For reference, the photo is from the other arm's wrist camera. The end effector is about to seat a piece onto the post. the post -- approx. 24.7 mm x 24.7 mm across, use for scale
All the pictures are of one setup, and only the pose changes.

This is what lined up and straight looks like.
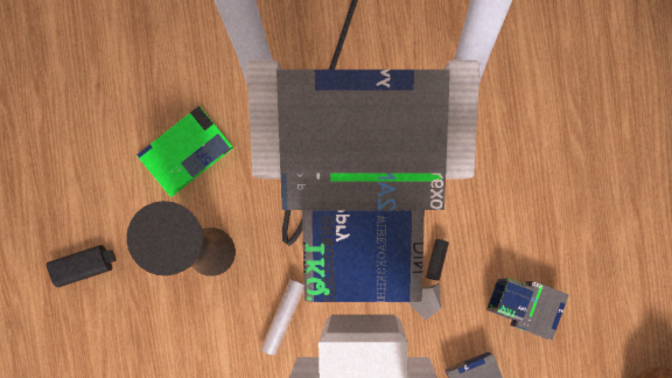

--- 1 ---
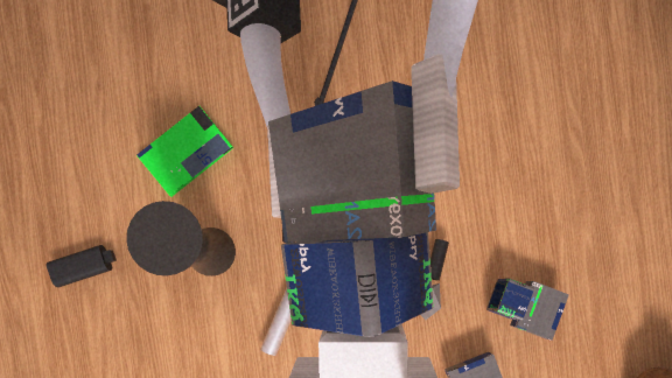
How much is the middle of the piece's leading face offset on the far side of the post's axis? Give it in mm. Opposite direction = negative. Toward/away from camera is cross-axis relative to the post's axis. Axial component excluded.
-2
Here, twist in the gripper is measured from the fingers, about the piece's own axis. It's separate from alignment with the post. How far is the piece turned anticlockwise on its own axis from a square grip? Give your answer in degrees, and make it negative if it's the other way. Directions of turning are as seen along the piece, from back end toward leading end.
-1
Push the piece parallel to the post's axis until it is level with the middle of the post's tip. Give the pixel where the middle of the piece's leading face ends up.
(363,325)

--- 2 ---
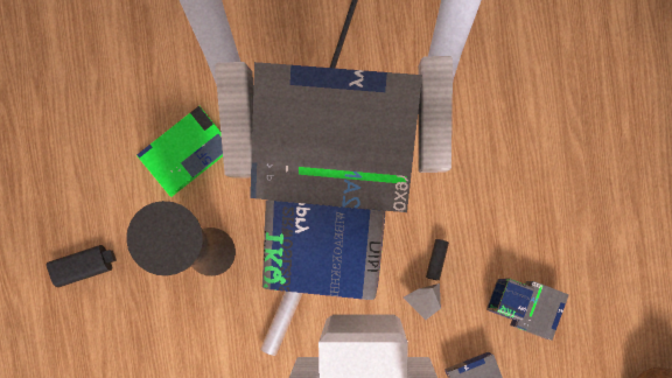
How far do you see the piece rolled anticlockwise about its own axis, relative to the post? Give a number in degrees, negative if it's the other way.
-4
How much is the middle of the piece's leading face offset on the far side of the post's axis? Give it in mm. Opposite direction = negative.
4
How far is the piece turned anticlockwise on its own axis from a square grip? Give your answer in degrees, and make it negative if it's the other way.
-4
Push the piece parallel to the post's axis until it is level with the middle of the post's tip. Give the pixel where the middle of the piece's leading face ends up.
(326,320)

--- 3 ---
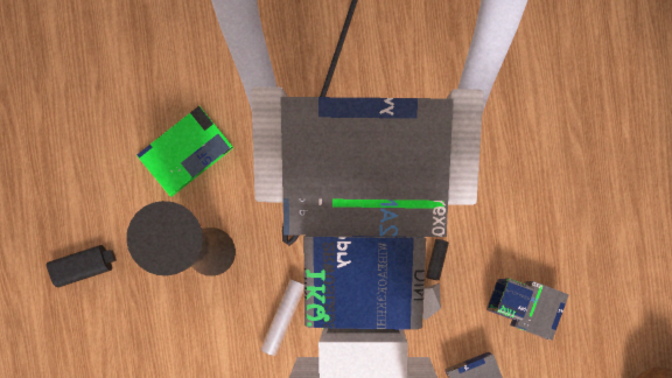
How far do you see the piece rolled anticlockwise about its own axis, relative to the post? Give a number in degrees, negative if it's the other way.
-1
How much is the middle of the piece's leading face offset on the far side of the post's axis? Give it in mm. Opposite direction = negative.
-2
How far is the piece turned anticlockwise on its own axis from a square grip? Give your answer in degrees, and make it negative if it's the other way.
0
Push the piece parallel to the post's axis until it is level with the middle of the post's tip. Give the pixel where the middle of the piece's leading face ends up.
(364,325)

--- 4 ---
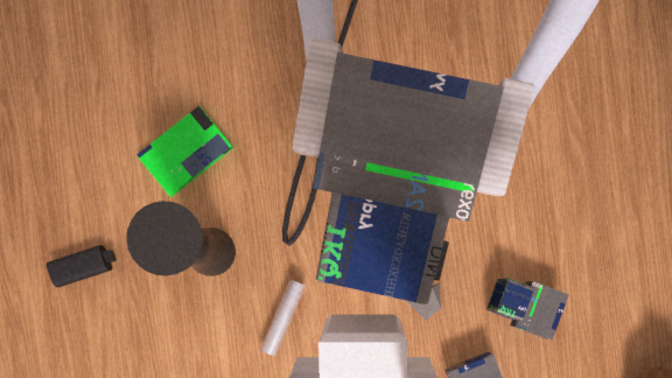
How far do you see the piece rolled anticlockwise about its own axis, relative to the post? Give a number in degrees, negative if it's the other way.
-4
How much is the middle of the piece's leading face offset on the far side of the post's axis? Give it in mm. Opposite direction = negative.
3
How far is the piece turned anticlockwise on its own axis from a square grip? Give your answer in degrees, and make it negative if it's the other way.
0
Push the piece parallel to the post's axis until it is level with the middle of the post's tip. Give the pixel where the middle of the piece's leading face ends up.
(373,320)

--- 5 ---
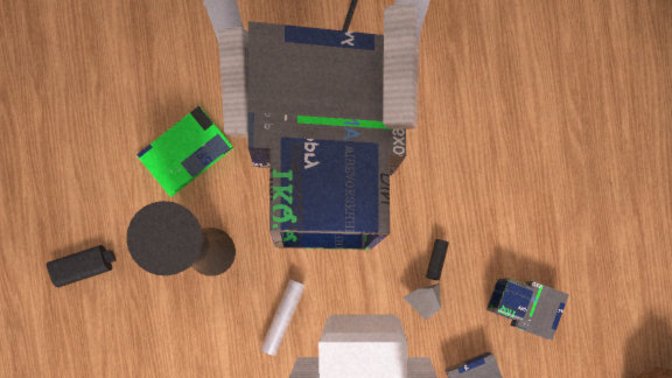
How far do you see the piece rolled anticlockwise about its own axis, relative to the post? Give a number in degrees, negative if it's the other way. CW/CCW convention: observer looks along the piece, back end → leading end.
9
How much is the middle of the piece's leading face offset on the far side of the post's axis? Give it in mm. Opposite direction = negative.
1
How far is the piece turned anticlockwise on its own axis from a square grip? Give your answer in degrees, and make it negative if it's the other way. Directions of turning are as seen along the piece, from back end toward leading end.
25
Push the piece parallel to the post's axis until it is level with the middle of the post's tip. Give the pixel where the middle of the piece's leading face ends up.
(328,322)
